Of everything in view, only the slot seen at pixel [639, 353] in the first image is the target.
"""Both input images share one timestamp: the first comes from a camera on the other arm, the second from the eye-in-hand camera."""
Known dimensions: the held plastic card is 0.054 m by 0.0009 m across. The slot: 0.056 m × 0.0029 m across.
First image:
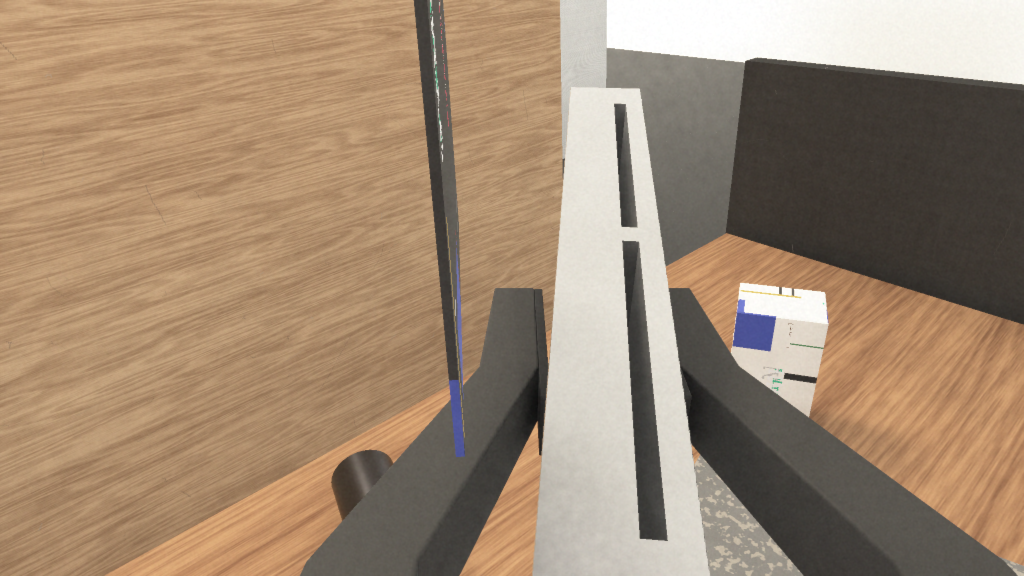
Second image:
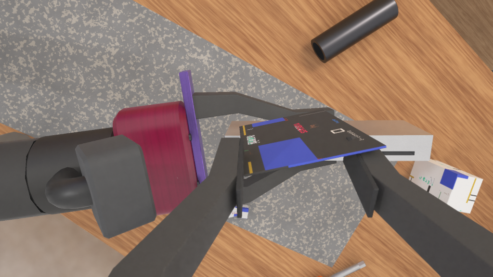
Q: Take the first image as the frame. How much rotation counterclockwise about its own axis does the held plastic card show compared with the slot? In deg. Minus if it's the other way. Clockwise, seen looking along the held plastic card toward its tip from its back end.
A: +10
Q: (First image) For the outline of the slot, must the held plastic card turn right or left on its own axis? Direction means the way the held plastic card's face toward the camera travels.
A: Left
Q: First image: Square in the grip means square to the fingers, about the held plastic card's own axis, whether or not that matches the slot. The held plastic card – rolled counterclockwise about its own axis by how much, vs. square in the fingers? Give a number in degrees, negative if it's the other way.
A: +10
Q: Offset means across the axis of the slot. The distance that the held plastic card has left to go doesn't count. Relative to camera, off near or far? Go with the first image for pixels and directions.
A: Far
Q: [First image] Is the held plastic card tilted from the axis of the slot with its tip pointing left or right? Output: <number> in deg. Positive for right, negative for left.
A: +1
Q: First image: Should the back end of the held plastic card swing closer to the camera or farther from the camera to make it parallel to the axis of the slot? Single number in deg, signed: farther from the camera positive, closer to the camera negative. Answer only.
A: -6
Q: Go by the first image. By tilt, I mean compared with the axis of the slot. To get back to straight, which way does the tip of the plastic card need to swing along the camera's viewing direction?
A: Away from the camera
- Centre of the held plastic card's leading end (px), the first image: (457, 311)
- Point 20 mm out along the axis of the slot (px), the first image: (656, 230)
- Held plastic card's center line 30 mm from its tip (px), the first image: (440, 88)
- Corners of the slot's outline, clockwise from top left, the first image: (622, 240), (639, 241), (667, 541), (639, 538)
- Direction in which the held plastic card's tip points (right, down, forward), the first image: [0.02, 0.85, 0.53]
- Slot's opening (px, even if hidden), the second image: (279, 153)
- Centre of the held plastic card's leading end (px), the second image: (281, 118)
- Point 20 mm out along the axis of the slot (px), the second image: (280, 163)
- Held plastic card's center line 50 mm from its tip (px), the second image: (296, 137)
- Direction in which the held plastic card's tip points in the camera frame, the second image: [-0.04, -0.25, 0.97]
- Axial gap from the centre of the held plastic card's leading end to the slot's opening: 5.4 mm
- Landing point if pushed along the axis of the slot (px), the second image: (280, 116)
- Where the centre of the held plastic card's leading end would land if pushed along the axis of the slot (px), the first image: (460, 340)
